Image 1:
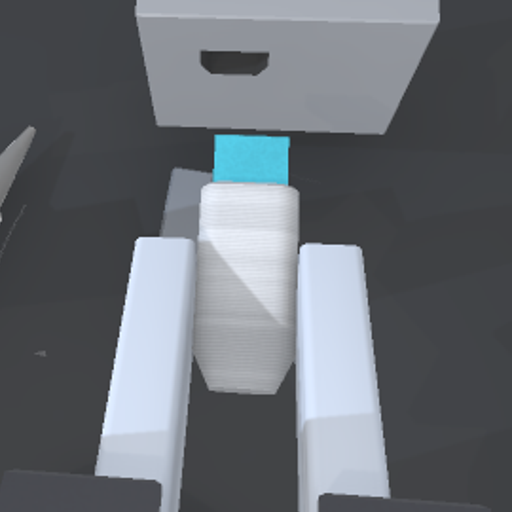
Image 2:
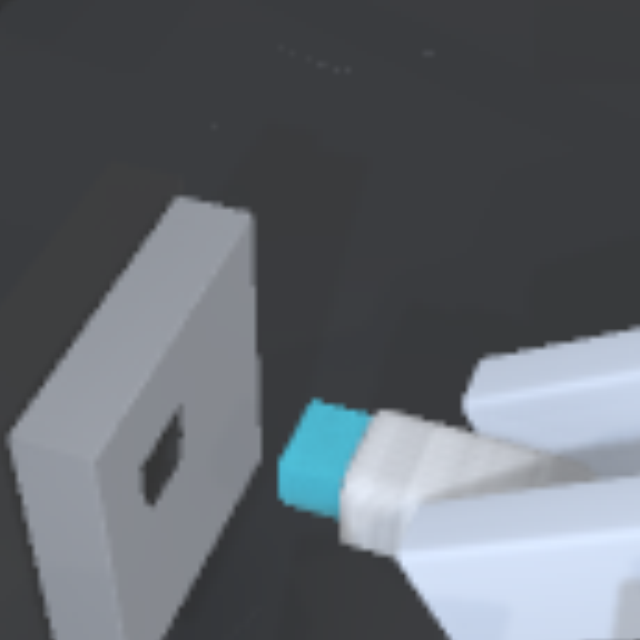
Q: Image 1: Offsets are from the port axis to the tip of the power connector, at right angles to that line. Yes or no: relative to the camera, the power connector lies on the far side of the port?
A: No
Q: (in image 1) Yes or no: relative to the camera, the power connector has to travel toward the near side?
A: No
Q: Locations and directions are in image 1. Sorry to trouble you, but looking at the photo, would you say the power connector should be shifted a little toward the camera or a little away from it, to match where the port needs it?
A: away
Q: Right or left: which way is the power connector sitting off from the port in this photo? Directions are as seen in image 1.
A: right
